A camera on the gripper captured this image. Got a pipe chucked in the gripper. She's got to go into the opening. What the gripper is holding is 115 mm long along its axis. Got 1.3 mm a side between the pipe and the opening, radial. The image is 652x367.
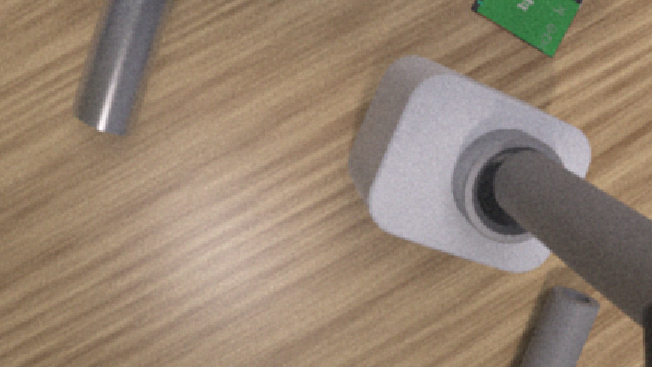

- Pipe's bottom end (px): x=526, y=183
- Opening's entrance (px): x=516, y=191
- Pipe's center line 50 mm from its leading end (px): x=624, y=255
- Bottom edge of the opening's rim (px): x=518, y=228
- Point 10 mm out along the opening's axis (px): x=532, y=203
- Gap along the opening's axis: 1 mm
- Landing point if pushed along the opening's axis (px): x=524, y=182
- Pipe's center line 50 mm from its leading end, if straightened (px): x=624, y=255
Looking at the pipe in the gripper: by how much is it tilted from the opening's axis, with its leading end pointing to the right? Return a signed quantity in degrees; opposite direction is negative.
0
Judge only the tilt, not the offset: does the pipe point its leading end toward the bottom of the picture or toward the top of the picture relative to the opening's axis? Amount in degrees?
0°
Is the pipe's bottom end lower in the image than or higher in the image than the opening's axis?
Higher
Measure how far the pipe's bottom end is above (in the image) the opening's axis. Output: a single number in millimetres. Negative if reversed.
+2
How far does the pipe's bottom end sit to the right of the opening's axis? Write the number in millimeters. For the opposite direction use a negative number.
+2
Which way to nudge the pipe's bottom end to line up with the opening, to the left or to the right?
Left
